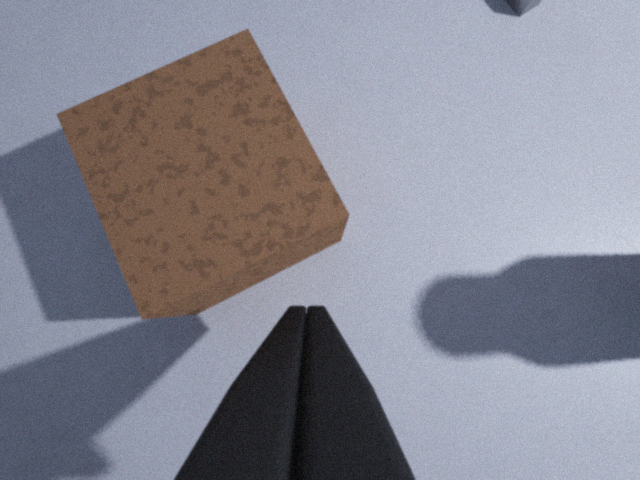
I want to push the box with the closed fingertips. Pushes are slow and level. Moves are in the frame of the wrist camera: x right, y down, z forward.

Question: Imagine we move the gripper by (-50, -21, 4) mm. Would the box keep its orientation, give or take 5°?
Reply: No

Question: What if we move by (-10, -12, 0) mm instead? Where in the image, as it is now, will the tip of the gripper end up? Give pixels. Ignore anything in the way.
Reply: (274, 280)

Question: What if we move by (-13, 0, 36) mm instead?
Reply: (278, 297)

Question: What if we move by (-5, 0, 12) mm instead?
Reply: (295, 309)

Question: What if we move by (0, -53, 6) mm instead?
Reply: (307, 151)

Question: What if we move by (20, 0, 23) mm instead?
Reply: (362, 303)

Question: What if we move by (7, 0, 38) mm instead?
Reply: (327, 297)

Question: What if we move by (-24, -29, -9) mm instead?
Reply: (222, 221)
